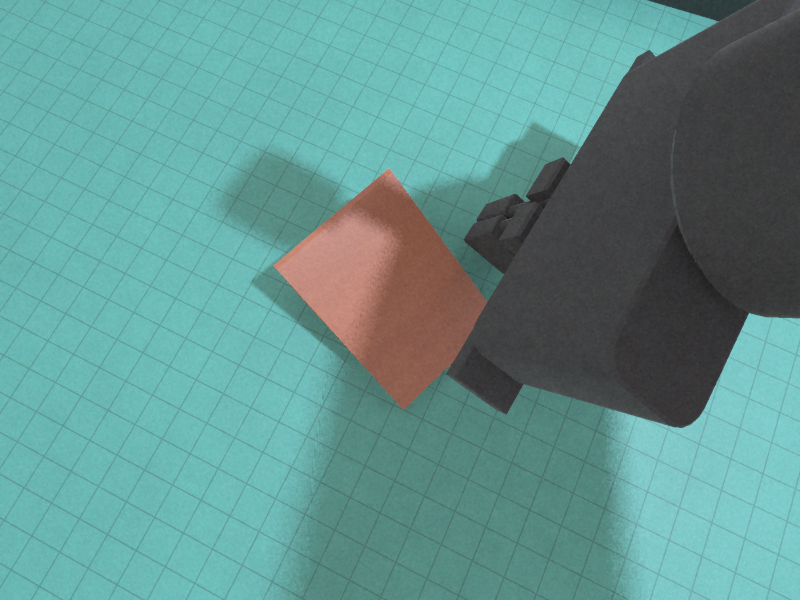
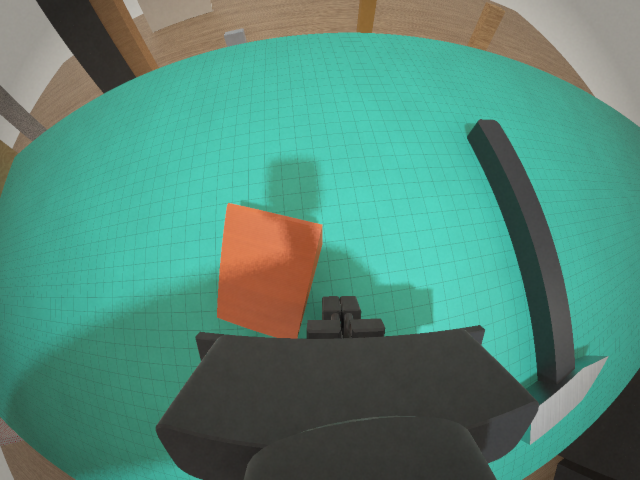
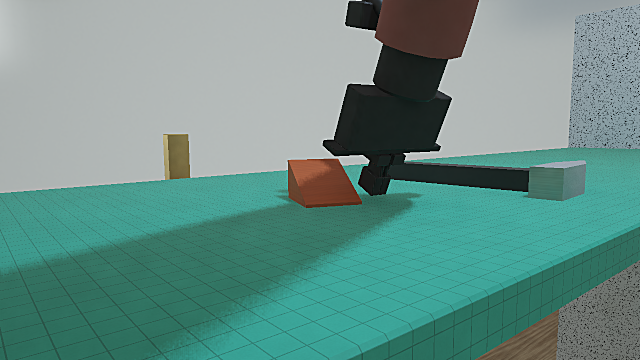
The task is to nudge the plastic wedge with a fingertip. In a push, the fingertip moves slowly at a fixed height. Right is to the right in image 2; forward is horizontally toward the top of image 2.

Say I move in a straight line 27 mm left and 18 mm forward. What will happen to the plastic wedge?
It slides along with almost no turn.
